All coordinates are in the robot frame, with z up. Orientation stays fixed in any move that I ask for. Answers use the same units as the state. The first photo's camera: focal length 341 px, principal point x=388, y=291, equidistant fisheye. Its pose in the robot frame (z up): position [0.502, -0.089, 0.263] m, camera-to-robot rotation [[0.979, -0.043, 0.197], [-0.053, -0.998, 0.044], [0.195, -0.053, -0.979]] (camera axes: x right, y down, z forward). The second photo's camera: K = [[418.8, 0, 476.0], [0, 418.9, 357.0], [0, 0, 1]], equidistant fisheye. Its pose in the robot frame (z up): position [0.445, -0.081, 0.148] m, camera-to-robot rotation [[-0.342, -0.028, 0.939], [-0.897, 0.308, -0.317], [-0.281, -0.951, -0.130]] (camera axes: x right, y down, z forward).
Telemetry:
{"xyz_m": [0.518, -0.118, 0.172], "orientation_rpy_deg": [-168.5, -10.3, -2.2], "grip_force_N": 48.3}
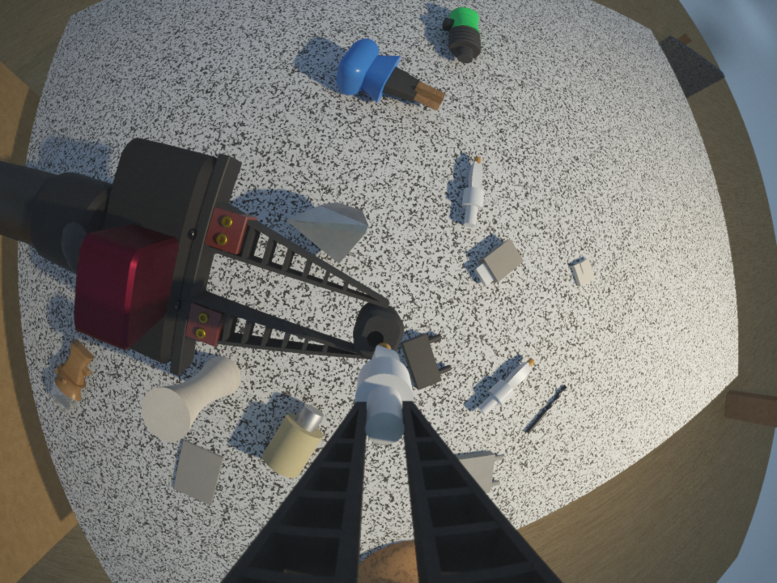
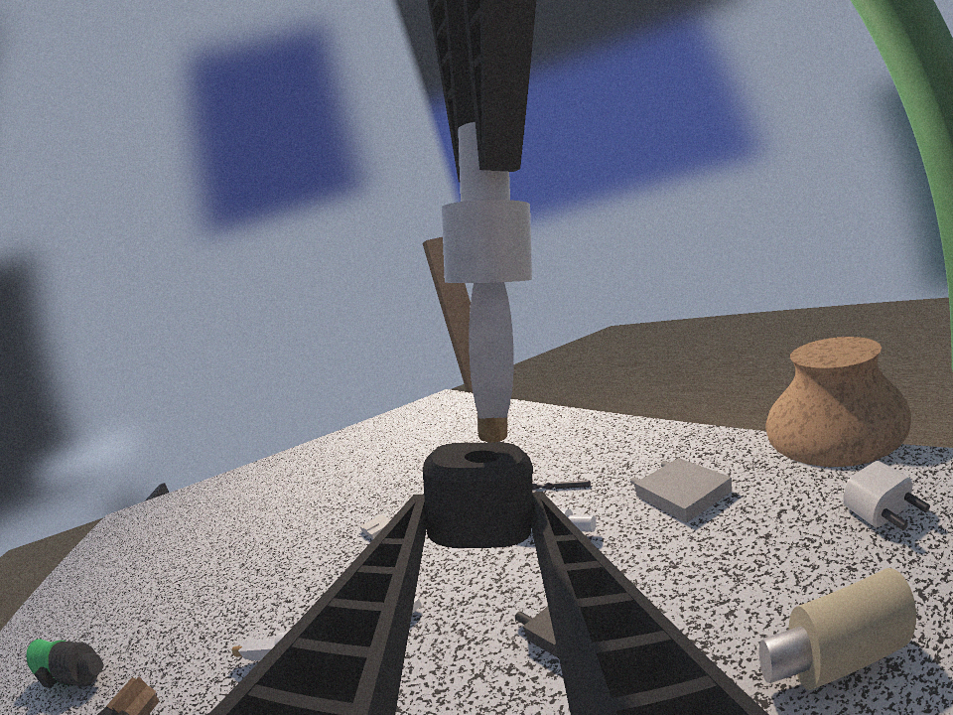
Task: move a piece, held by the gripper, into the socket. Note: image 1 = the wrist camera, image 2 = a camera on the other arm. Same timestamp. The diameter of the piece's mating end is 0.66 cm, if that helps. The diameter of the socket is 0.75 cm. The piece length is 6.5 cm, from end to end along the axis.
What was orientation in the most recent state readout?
[-168.5, -10.3, -2.2]
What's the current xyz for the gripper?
[0.518, -0.118, 0.172]
